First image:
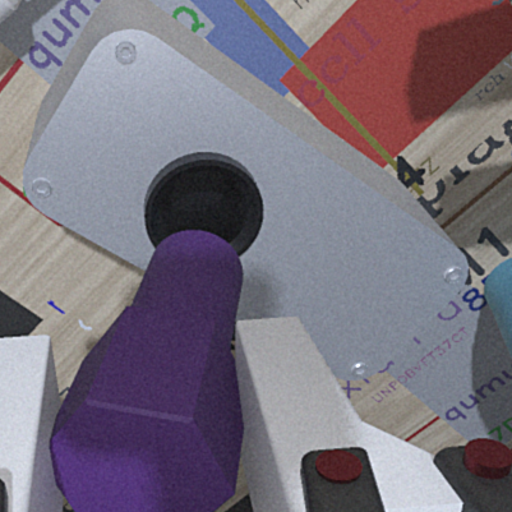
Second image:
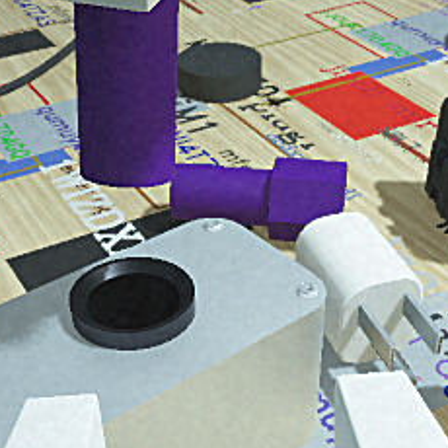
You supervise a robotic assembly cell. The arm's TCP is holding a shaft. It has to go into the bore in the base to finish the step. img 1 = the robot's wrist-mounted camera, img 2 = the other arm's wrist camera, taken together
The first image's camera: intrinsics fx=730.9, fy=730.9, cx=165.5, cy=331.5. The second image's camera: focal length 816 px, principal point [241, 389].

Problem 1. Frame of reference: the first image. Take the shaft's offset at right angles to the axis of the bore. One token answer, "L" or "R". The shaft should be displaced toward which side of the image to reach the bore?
R

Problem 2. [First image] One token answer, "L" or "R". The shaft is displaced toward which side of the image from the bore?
L

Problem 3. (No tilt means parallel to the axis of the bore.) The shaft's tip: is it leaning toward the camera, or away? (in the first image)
away

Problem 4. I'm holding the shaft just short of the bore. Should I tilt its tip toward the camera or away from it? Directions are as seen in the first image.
Toward the camera.

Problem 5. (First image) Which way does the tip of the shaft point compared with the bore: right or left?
Right

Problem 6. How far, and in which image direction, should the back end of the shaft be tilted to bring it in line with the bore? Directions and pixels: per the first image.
14° to the right

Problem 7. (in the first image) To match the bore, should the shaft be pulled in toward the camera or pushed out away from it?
Pushed out

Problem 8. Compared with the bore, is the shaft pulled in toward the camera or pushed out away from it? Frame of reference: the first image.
Pulled in
